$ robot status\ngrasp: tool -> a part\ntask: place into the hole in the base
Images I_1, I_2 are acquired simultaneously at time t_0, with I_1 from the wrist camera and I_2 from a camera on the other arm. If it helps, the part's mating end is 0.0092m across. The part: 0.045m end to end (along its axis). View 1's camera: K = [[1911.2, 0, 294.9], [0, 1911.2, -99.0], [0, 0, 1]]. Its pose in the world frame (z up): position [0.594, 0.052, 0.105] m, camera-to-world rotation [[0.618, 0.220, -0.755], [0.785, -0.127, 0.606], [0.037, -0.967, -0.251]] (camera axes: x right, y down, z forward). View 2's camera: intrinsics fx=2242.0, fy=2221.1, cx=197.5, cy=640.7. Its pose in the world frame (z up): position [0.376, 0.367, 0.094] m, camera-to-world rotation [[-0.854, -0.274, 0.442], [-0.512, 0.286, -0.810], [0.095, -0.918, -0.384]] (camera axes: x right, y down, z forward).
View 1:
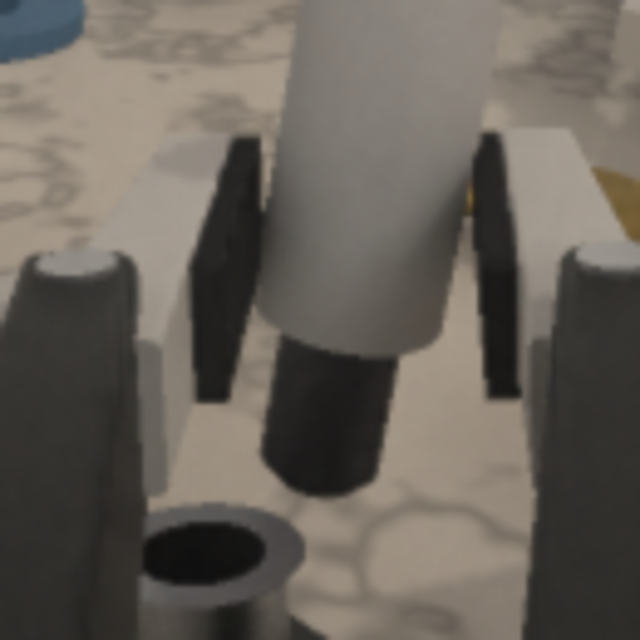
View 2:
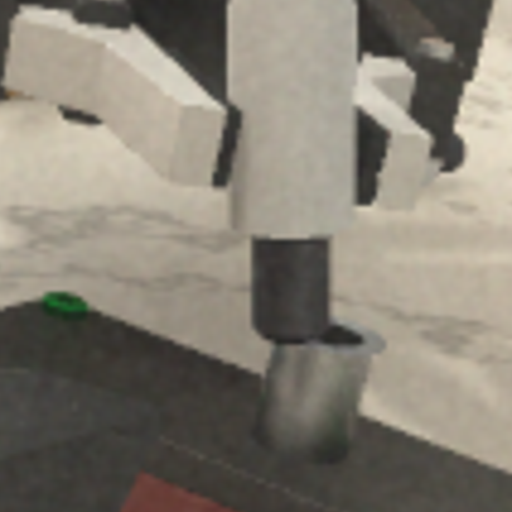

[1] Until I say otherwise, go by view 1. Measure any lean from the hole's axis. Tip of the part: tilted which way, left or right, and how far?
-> 11° to the left
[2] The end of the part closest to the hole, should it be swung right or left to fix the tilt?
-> It should be swung right.
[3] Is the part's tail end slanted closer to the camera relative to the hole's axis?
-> Yes
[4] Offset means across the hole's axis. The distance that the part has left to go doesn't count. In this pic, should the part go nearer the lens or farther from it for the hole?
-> Nearer
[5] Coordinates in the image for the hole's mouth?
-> (200, 553)
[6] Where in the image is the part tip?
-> (316, 475)
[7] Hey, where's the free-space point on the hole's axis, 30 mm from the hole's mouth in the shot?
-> (181, 153)
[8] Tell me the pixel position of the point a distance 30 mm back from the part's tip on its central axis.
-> (383, 108)
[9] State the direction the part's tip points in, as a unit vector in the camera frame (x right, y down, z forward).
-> [-0.16, 0.96, 0.24]
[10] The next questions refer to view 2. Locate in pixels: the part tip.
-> (291, 336)
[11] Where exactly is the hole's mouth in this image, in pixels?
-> (326, 333)
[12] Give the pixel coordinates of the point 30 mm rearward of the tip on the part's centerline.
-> (291, 83)
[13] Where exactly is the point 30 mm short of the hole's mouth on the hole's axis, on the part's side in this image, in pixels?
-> (383, 95)
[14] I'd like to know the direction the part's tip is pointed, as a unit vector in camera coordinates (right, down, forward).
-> [0.02, 0.90, 0.44]
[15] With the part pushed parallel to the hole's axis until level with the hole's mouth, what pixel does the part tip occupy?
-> (287, 351)
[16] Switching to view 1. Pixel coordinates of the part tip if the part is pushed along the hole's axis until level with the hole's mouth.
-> (317, 499)
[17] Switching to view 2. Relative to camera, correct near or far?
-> Far
